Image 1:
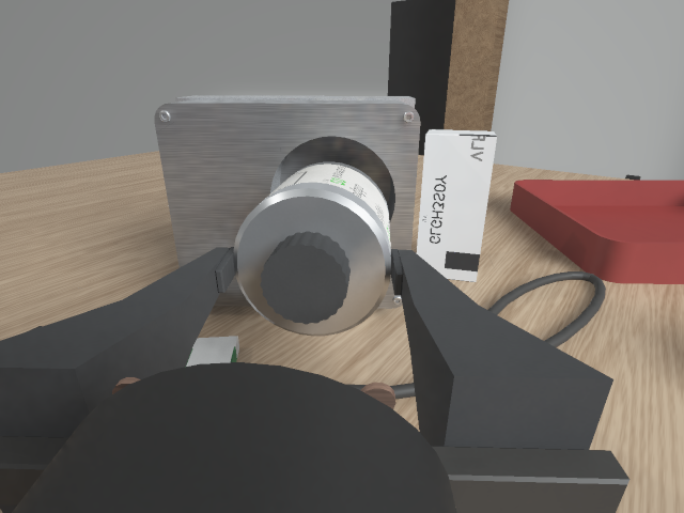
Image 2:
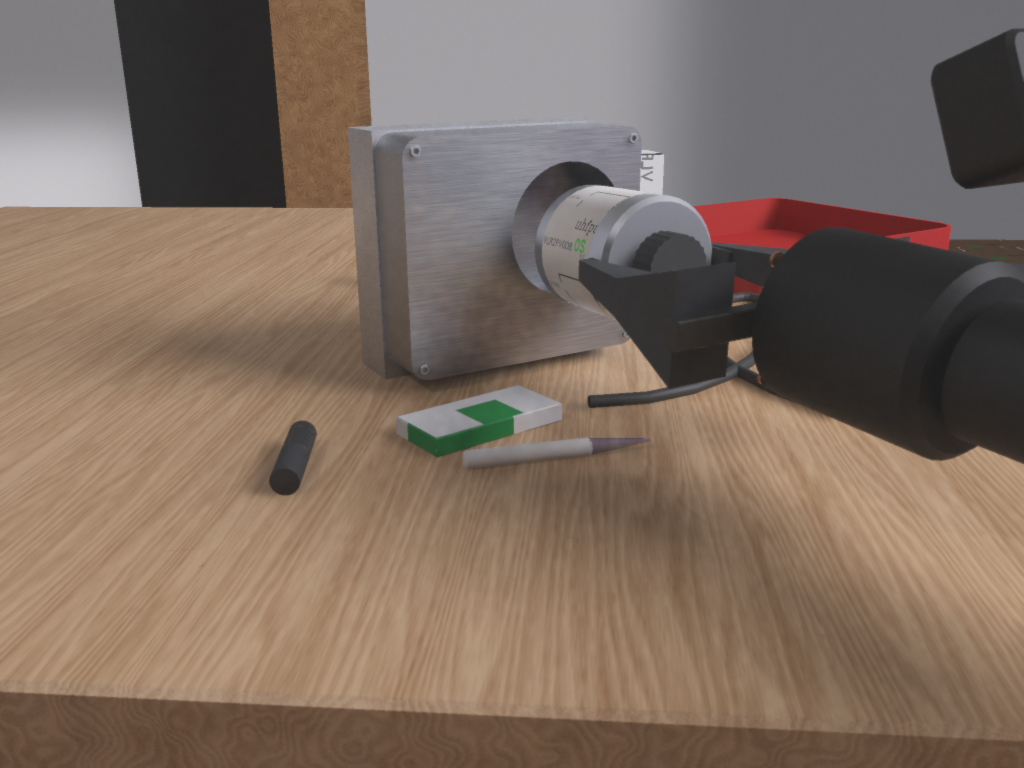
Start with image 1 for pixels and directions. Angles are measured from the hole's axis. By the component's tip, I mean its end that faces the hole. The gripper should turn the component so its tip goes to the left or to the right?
So the tip goes to the left.
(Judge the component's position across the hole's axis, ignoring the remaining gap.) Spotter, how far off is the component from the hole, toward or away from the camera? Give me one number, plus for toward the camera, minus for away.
-5.1 mm
